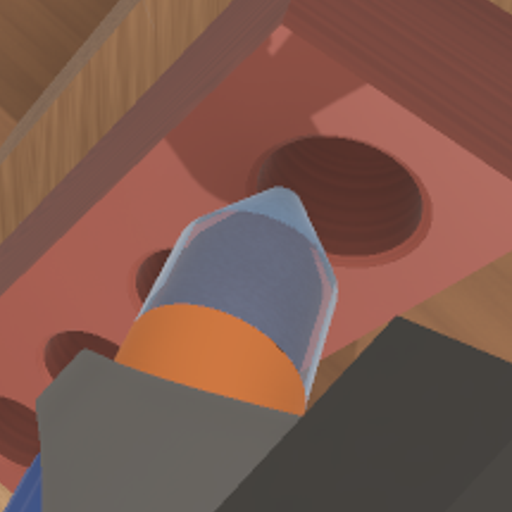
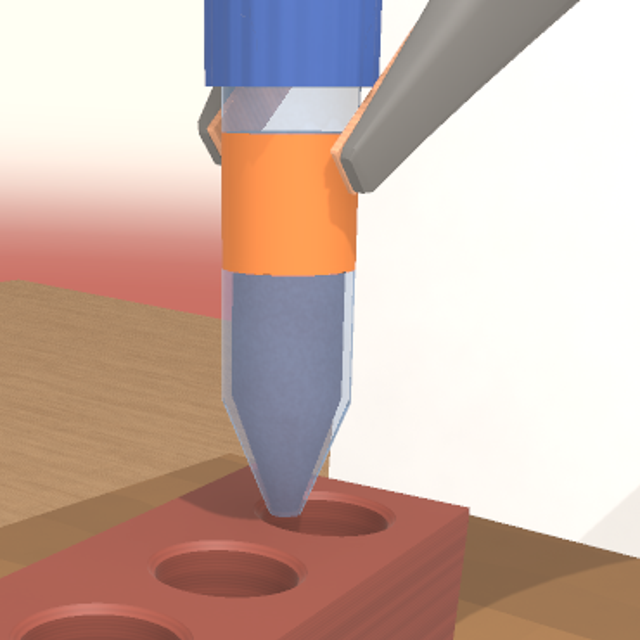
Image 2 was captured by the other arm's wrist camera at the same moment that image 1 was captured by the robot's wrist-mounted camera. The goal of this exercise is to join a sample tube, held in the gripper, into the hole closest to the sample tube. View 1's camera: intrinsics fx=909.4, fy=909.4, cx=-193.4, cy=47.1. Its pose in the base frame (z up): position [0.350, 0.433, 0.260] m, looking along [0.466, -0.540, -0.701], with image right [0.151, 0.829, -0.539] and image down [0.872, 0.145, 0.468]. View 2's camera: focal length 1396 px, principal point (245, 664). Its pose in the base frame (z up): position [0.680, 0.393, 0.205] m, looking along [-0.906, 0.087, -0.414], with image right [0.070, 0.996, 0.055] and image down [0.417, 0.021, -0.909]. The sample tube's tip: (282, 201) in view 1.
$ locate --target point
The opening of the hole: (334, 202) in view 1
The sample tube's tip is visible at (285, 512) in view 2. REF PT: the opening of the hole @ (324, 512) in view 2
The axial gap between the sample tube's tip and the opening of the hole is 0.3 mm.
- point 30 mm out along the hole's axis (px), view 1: (304, 337)
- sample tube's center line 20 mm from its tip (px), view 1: (251, 276)
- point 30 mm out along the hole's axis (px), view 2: (338, 339)
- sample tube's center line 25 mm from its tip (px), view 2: (287, 367)
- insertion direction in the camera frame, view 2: [-0.05, 0.91, 0.41]
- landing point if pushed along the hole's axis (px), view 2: (285, 514)
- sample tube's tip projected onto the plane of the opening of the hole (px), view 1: (282, 200)
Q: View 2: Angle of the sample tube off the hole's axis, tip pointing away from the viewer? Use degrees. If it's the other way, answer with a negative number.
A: -2.1
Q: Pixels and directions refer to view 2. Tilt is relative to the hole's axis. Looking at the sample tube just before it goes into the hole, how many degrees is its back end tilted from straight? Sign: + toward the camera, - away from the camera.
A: -2.1°
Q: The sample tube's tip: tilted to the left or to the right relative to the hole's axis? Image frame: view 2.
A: right
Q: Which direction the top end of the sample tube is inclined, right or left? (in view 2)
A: It is inclined to the left.
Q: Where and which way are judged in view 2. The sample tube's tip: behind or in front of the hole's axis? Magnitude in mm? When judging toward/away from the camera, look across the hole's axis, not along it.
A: 2.6 mm in front
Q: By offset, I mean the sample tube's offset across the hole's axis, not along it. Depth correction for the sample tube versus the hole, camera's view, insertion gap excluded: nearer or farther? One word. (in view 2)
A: farther
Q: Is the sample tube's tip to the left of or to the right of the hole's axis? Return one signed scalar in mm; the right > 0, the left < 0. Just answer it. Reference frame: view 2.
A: -6.8
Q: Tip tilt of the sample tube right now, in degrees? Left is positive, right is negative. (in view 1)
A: -3.0°
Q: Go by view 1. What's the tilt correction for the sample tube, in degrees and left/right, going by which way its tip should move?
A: 3.0° left
